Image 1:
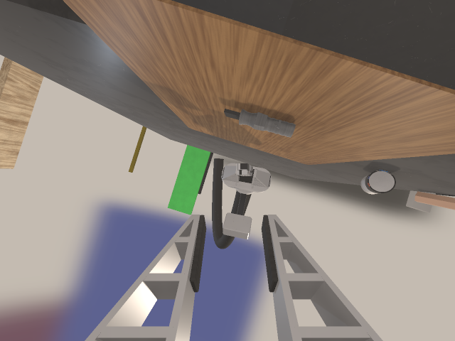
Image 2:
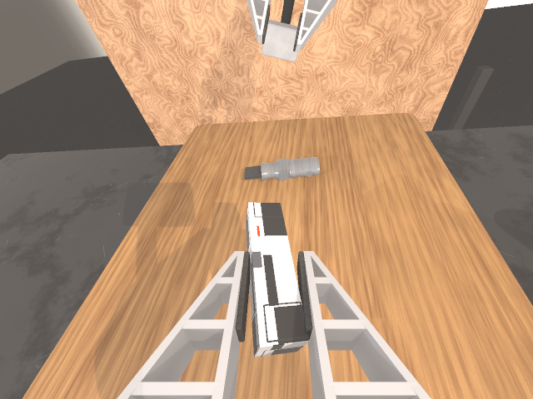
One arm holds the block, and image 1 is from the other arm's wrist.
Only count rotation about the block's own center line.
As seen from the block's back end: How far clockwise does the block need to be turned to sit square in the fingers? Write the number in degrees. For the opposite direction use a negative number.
-10.0
